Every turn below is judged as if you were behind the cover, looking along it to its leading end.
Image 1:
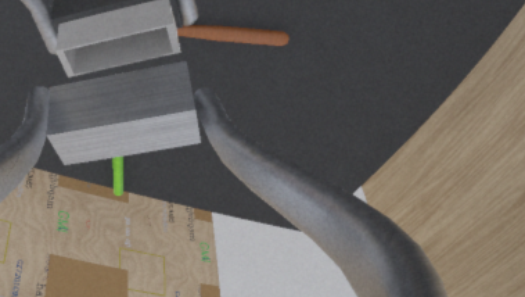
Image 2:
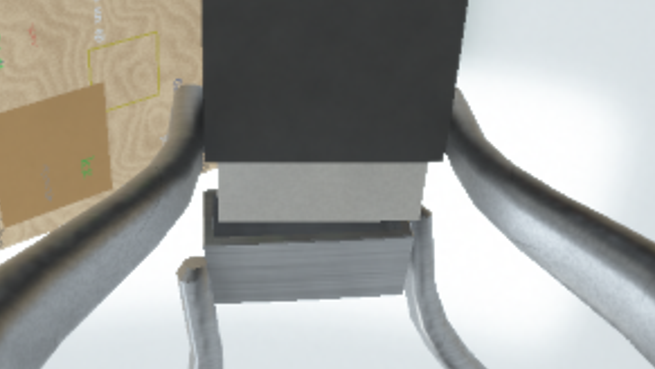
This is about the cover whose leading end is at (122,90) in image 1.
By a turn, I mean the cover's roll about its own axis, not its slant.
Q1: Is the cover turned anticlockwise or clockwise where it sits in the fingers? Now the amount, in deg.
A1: 17° anticlockwise
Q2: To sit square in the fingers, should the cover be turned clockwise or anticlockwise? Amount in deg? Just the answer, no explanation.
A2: 17° clockwise
